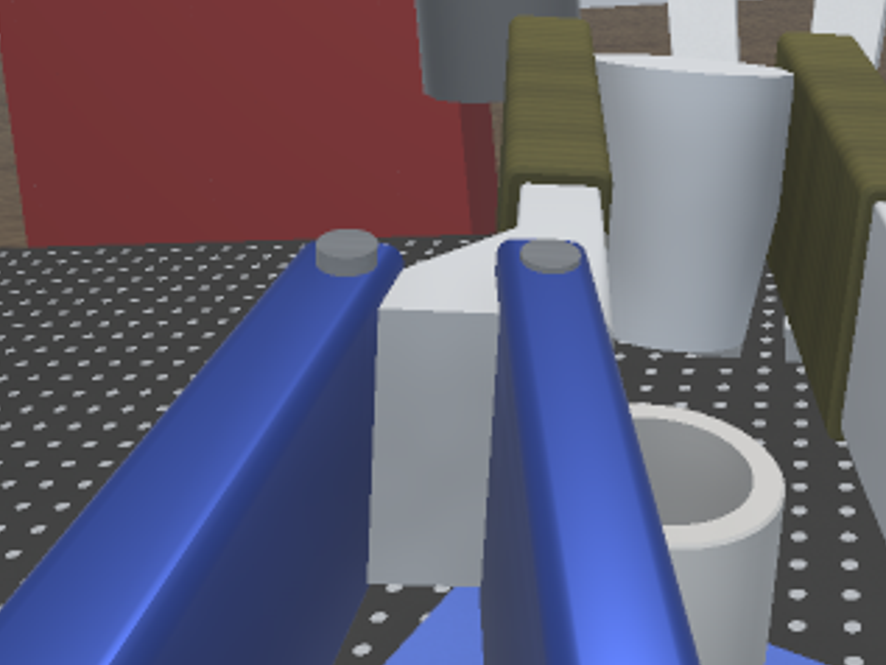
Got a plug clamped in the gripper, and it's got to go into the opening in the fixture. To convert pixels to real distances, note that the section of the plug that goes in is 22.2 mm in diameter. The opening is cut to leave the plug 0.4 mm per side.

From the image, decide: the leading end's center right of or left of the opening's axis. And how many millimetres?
left, 0.1 mm
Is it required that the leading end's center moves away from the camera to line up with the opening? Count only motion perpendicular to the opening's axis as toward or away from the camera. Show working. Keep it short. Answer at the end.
Leading end at [671, 330], opening at [658, 467]
Gap along the axis ≈ 20.2 mm
Pushed straight in, it lands at [655, 489]
Its miss has a component of 22.3 px towards the camera
Scale that way ≈ 4.7 px/mm
Offset = 22.3 / 4.7 = 4.7 mm
Answer: yes
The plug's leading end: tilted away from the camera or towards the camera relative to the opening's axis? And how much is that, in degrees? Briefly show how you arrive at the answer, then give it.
If it were straight, the plug would be seen about 64° from end-on
It's seen about 75° from end-on
Its tail end leans 75 - 64 = 11° away from the camera, so its leading end points towards the camera
Answer: towards, 11 degrees
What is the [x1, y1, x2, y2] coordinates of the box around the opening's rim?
[563, 417, 753, 524]
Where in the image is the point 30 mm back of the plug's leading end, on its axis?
[691, 69]
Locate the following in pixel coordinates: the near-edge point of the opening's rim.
[652, 523]
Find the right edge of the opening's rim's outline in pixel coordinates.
[753, 480]
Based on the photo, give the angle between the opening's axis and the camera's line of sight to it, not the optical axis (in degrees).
59 degrees
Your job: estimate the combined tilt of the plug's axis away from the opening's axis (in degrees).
11 degrees
